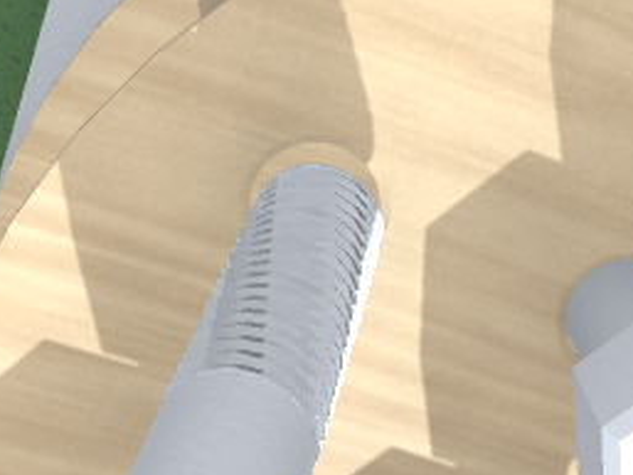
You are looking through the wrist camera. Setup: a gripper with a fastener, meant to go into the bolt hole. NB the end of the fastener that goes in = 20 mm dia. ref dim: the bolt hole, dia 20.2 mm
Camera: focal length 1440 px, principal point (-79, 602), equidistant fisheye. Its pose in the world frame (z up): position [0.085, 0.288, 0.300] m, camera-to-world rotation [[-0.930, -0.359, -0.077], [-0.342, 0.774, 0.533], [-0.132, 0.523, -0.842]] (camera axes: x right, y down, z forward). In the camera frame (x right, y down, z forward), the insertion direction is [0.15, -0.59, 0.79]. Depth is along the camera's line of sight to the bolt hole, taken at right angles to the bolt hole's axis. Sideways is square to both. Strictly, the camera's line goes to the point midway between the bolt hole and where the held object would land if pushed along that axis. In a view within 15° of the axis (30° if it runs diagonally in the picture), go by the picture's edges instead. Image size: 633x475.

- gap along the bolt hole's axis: 6 mm
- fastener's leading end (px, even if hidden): (319, 220)
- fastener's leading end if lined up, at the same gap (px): (319, 220)
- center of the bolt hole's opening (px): (315, 206)

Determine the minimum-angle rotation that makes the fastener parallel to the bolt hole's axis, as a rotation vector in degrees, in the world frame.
[11, -11, 1]
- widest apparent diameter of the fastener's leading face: 122 px
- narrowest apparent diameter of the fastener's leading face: 105 px

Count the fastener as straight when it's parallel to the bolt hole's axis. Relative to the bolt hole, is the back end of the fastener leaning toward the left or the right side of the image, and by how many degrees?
Toward the left side, 15 degrees

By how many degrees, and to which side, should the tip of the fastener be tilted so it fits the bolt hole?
15° to the left
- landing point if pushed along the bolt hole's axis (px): (315, 206)

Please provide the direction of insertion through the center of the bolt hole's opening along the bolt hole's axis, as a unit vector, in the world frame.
[0.01, -0.09, -1.00]

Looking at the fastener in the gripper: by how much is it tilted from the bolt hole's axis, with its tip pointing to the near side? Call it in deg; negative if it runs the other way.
2

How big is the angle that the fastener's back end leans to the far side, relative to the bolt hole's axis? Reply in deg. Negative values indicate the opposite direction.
2
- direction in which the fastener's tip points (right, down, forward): [0.38, -0.65, 0.66]

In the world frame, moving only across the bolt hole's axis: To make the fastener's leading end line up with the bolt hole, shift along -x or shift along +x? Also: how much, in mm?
0 mm

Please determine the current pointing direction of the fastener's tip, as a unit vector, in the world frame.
[-0.17, -0.28, -0.94]
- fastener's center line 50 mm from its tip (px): (250, 403)
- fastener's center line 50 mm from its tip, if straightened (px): (356, 374)
